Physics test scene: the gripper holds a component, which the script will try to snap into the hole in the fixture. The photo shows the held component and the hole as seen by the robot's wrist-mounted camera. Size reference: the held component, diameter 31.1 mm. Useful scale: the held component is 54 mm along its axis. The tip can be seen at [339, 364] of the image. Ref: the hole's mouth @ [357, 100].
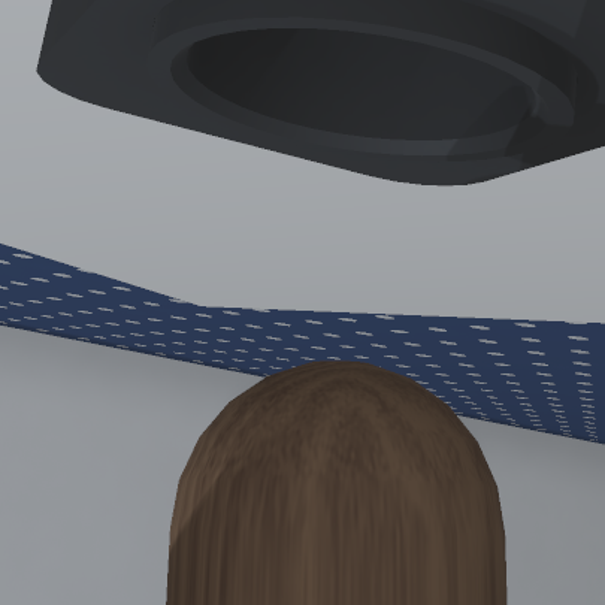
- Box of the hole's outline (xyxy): [184, 34, 534, 152]
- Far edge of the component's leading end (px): [338, 367]
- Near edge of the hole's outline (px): [364, 38]
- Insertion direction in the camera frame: [0.14, -0.94, 0.32]
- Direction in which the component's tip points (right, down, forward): [0.02, -0.95, 0.33]

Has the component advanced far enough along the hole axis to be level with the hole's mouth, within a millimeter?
No
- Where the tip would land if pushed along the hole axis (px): [367, 152]
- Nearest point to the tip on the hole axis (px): [325, 340]
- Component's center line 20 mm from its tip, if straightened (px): [310, 583]

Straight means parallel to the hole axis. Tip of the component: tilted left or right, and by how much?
Left by 7°

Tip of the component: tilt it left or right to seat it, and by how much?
Right by 7°

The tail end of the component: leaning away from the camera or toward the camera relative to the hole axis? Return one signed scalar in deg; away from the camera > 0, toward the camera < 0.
0

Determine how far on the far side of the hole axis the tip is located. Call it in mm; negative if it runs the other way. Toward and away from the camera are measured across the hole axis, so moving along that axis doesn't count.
17
